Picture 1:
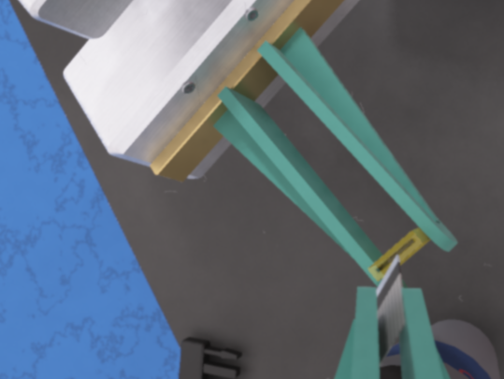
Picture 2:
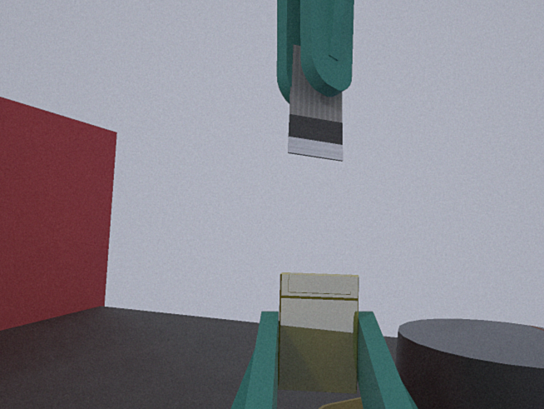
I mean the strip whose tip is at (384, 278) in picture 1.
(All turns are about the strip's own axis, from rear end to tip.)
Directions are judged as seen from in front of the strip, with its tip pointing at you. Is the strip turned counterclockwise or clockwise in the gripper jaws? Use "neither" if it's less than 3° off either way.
counterclockwise

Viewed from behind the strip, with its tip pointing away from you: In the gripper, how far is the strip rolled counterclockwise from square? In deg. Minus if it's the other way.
-26.6

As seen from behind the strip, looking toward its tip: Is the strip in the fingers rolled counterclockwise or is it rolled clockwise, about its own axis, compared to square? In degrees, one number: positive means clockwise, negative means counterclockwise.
26.6
